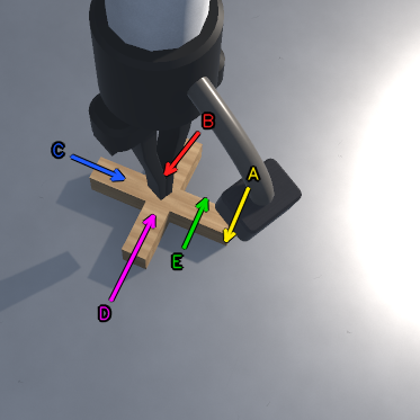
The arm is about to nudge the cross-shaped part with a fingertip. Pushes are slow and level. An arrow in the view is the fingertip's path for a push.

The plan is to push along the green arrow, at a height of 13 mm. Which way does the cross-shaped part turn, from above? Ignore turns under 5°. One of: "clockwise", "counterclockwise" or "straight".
counterclockwise
